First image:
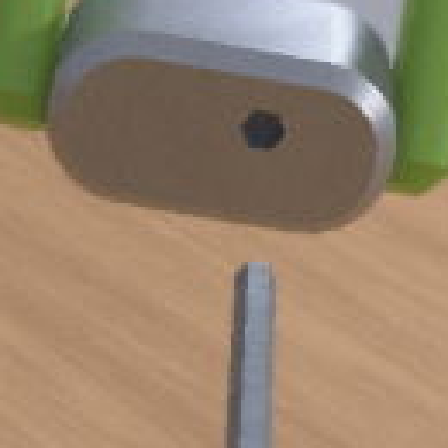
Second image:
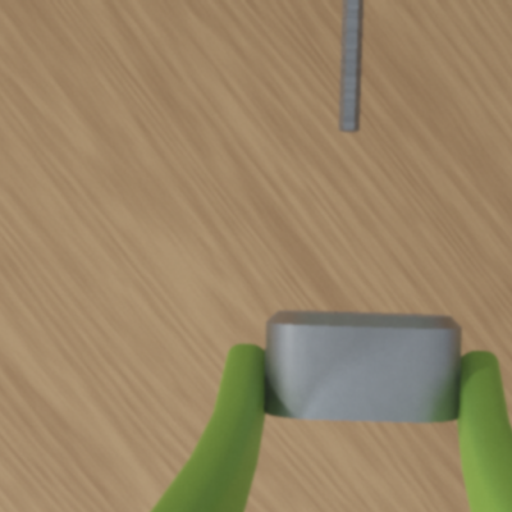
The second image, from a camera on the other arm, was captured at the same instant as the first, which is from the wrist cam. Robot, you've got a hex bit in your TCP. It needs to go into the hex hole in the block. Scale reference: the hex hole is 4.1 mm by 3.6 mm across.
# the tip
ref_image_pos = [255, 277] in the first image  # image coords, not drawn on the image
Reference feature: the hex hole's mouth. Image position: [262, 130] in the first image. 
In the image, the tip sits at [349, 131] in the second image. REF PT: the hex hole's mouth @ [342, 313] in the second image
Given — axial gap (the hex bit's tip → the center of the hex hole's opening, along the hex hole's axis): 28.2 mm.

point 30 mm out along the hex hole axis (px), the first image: [257, 287]
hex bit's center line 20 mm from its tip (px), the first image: [250, 403]
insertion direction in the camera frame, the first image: [0.05, -0.56, 0.83]
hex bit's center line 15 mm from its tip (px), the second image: [352, 32]
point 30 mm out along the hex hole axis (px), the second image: [348, 119]
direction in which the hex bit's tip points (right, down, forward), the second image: [-0.03, 1.00, 0.07]
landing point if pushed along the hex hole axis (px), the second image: [343, 313]
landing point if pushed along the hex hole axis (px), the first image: [260, 130]
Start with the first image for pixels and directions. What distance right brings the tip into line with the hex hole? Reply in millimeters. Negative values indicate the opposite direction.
0
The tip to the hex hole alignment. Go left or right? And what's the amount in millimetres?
0 mm
